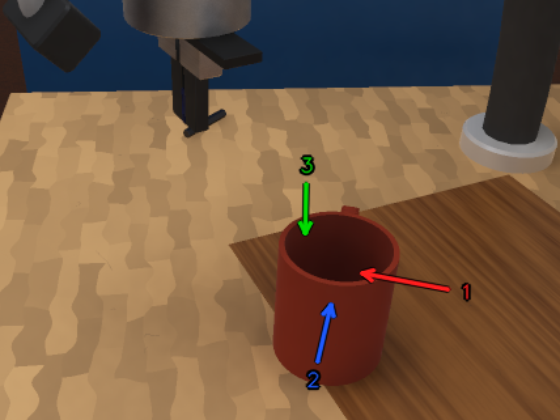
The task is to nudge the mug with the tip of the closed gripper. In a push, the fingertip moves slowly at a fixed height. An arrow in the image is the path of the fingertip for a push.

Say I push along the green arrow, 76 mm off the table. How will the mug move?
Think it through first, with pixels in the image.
The push goes from [306, 184] to [305, 233].
In the image, it goes mostly down.
The center of mass is at [333, 298]. Projected to the push's height, it's at [339, 248].
The push's line passes left of the center of mass.
Pushing down, left of the center of mass, turns it counterclockwise.
Answer: It slides, and turns counterclockwise by about 25° (seen from above).
